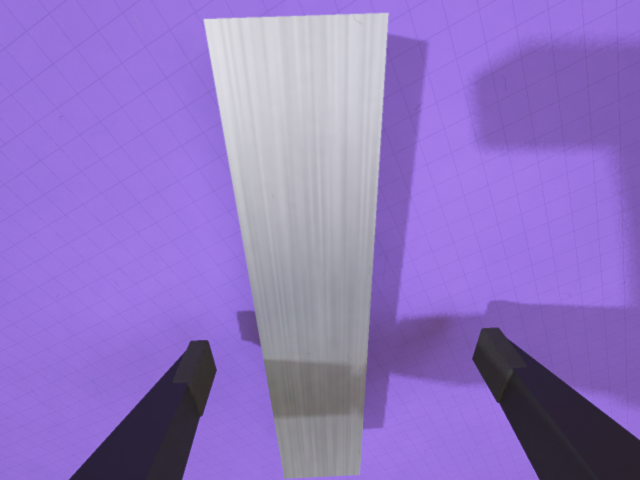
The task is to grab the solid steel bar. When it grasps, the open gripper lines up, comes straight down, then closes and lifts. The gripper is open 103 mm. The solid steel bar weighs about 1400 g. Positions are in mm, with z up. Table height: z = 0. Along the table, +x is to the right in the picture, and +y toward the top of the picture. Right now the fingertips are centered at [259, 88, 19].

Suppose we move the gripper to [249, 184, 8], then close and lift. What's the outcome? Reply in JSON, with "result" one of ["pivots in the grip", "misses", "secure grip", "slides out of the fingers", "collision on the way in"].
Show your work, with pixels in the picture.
Open fingertips: [125, 72] and [504, 60]
Their height above the table: 8 mm
Way in: clear.
The fingers overlap it by 18 mm from their tips.
Width at the pads: 37 mm
Once gripped, the pads press on it head-on.
Weight: about 1400 g
Center of mass: [314, 317], 85 mm horizontally from the middle of where it's gripped
That's more twist than the pads can resist.
Answer: {"result": "pivots in the grip"}
